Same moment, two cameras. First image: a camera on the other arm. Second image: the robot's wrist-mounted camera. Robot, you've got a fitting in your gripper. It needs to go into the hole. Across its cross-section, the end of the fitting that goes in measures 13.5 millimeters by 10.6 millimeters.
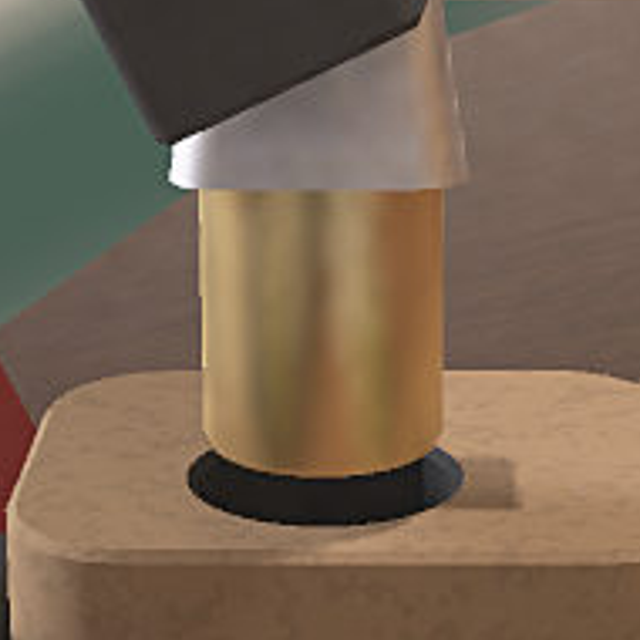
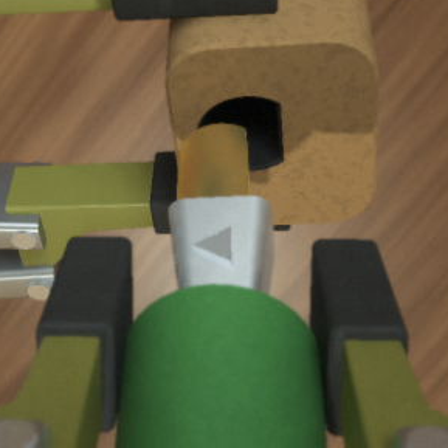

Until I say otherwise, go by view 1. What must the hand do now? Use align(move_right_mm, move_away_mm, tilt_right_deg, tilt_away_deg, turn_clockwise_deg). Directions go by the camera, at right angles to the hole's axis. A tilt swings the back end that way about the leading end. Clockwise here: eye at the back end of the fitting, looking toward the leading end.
align(0.1, 4.0, 0, 0, 0)
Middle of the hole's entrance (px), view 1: x=324, y=474
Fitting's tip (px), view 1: x=323, y=435
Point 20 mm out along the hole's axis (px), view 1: x=321, y=140
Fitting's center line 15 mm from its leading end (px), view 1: x=321, y=176
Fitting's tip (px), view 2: x=222, y=153
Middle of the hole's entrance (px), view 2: x=248, y=134
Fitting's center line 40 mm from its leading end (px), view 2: x=221, y=387
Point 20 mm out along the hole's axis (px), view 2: x=251, y=234
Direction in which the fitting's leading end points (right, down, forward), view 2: [0.03, -0.64, 0.77]
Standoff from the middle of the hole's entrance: 4 mm
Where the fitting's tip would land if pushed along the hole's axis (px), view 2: x=222, y=136
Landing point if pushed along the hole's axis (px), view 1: x=324, y=499
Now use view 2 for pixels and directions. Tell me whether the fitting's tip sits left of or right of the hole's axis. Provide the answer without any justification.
Left
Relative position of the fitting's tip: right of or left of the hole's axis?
Left
